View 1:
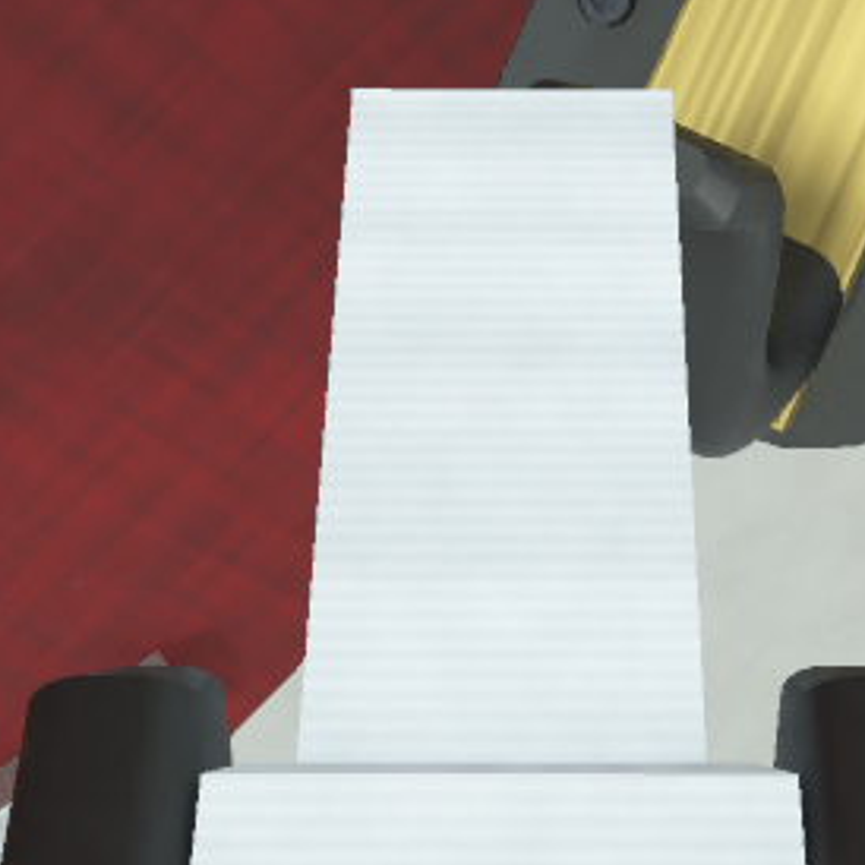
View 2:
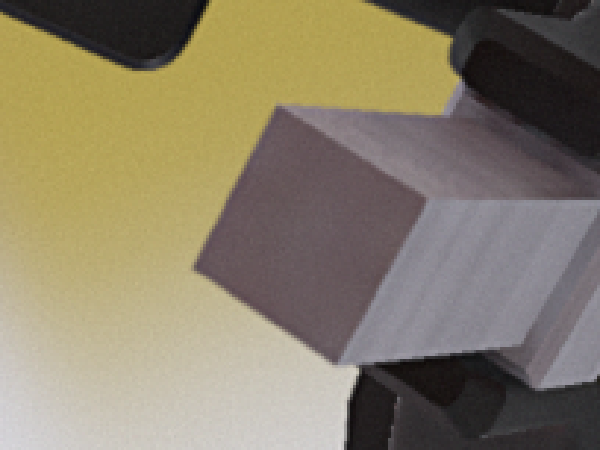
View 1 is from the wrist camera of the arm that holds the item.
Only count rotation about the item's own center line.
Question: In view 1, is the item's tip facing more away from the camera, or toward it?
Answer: Away
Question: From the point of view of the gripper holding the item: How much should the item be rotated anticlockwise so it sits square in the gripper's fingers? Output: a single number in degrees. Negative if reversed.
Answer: 0
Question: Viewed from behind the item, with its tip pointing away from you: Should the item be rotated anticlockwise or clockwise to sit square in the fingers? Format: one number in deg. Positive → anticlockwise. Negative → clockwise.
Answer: 0
